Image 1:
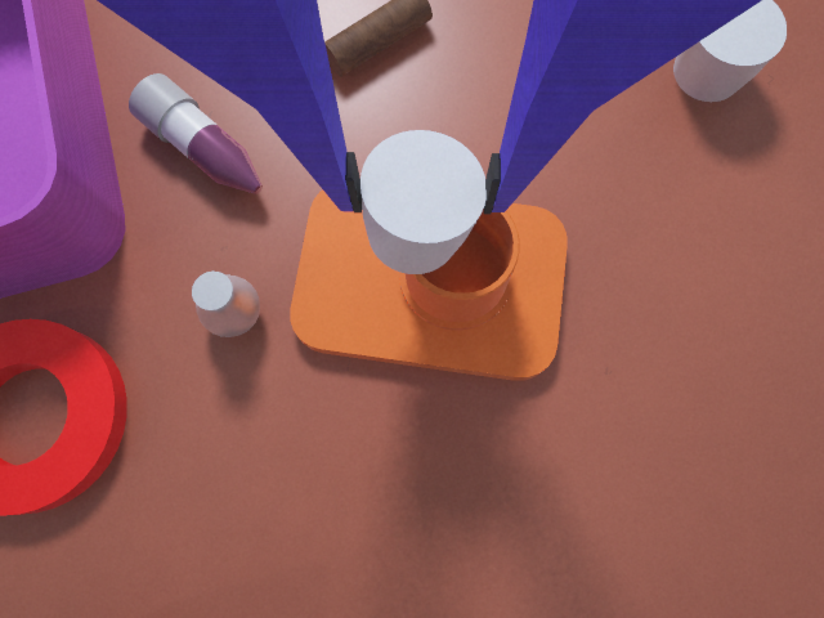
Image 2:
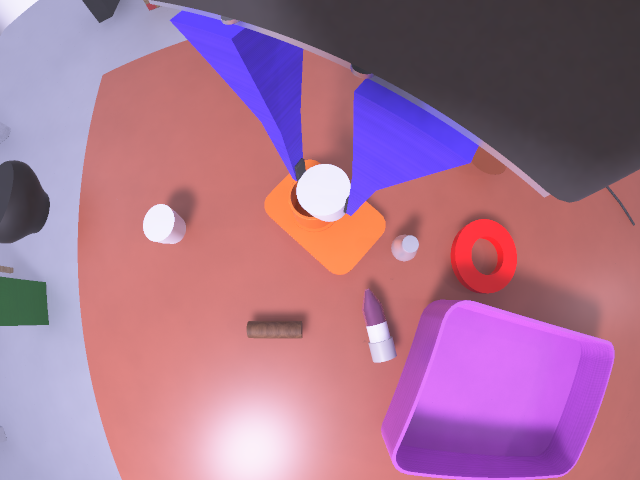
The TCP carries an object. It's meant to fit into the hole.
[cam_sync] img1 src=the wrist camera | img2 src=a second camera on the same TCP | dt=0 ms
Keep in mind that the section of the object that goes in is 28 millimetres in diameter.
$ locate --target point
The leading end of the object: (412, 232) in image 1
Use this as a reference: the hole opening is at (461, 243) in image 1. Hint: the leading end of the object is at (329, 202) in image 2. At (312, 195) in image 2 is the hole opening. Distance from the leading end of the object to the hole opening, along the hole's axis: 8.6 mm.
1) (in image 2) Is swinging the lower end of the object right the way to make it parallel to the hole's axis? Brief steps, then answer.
Lower end at (329, 202)
20 mm back along its center line: (324, 192)
If it were straight, that would be at (329, 191)
The difference has a component of 4.9 px left
At about 1.8 px/mm, that's 4.9 / 1.8 = 2.7 mm
Its rear end leans asin(2.7 / 20) = 8° that way, so its lower end points right
Answer: no

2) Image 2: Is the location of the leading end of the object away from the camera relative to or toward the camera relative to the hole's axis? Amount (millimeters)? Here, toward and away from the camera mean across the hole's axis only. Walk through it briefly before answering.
Image 2: lower end at (329, 202), hole at (312, 195)
Image 1: lower end at (412, 232), hole at (461, 243)
Let g be the gap along the axis, d the offset away from image 2's camera, and s the offset to the right in image 2
s ≈ 10.5 mm
In image 2 it looks -6.1 mm out along the axis: 0.33 g + 0.94 d - 0.08 s = -6.1
In image 1 it looks 0.7 mm out along the axis: 0.35 g - 0.61 d - 0.71 s = 0.7
Solving: g = 8.4 mm, d = -8.5 mm
Answer: toward, 8.5 mm

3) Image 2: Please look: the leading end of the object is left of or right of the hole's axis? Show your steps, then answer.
Lower end at (329, 202), hole at (312, 195)
Gap along the axis ≈ 8.6 mm
Pushed straight in, it lands at (329, 206)
Its miss has a component of 16.2 px right
Scale that way ≈ 1.54 px/mm
Offset = 16.2 / 1.54 = 10.5 mm
Answer: right
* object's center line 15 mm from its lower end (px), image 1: (419, 206)
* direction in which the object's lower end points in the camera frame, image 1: [-0.10, 0.33, 0.94]
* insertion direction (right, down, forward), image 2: [0.03, 0.18, 0.98]
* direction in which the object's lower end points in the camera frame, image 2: [0.17, 0.17, 0.97]
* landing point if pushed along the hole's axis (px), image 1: (413, 243)
